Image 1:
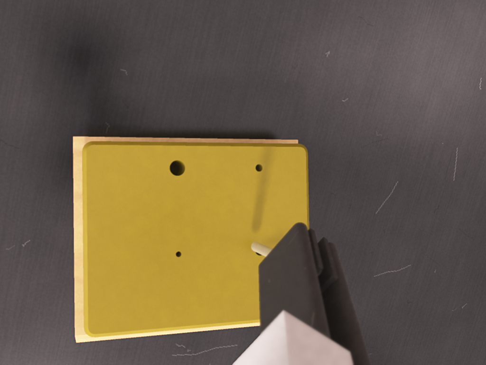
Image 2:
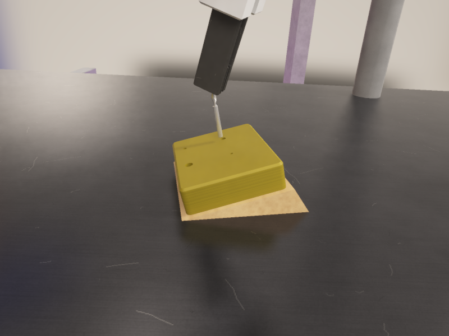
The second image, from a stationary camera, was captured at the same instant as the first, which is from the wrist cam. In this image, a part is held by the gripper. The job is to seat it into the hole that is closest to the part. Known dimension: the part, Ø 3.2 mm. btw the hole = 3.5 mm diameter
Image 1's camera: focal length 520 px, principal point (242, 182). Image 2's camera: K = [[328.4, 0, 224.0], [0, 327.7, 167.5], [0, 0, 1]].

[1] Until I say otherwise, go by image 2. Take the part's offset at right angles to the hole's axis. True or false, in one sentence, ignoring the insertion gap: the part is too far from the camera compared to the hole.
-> False, it is not too far from the camera.

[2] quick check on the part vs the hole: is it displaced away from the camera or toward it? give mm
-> toward the camera, 3 mm

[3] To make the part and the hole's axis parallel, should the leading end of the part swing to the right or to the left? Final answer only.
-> right

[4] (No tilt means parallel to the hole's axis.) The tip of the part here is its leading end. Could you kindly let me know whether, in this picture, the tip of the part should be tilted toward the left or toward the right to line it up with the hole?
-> The tip should be tilted toward the right.

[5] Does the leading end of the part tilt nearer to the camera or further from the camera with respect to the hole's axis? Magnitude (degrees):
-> 1° further

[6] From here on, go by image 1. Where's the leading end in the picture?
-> (255, 246)

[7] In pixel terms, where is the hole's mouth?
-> (260, 250)

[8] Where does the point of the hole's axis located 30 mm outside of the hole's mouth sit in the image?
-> (294, 261)

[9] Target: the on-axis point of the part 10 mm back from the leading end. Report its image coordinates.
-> (264, 250)

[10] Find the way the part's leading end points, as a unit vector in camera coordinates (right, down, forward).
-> [-0.26, -0.01, 0.97]

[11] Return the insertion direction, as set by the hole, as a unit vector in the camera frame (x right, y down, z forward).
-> [-0.28, 0.02, 0.96]

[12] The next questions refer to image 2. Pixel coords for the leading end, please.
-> (220, 136)

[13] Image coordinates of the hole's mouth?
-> (223, 138)

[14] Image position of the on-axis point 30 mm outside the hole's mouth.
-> (214, 96)

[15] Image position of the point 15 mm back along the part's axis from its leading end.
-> (217, 116)

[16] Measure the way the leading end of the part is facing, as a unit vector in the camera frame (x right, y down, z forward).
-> [0.16, 0.87, 0.47]

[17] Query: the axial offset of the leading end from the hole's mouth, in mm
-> 3

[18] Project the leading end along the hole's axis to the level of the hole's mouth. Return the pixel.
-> (221, 140)

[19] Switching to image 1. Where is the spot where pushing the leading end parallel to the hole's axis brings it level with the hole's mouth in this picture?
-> (253, 245)
